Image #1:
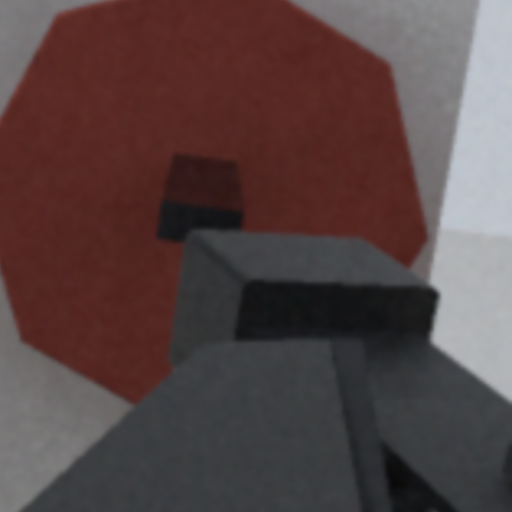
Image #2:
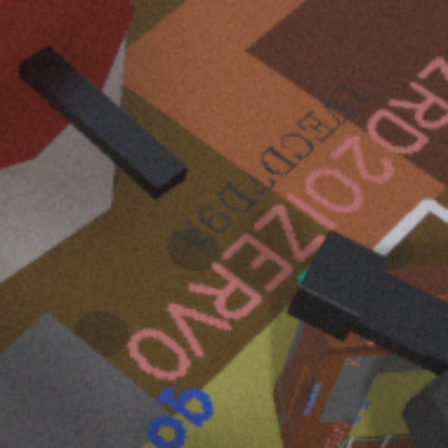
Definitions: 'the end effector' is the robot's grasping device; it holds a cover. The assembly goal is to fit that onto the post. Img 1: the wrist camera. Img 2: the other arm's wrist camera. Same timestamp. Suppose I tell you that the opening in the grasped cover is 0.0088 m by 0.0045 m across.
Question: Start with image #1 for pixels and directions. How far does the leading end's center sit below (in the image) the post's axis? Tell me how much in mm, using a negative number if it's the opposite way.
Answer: +0.8
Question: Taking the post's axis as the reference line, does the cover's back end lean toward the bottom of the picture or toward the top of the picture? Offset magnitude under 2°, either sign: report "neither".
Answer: Down
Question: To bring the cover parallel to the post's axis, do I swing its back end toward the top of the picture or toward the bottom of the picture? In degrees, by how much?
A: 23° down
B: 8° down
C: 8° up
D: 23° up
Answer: C
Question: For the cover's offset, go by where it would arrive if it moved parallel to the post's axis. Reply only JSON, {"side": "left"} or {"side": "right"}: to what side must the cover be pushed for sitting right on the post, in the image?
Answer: {"side": "left"}
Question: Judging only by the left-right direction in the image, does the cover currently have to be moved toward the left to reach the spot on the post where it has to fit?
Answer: Yes
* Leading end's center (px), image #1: (267, 301)
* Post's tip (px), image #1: (200, 225)
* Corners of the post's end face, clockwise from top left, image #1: (160, 199), (244, 211), (238, 251), (155, 239)
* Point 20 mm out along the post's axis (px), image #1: (197, 263)
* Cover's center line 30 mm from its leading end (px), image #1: (458, 468)
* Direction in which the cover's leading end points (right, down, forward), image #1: [-0.36, -0.36, 0.86]
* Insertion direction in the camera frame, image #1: [-0.03, -0.25, 0.97]
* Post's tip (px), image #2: (171, 183)
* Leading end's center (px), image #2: (307, 271)
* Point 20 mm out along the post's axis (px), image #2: (243, 248)
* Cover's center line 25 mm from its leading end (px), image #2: (430, 332)
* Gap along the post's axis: 31.5 mm
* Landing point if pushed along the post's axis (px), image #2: (191, 169)
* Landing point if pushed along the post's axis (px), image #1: (256, 233)
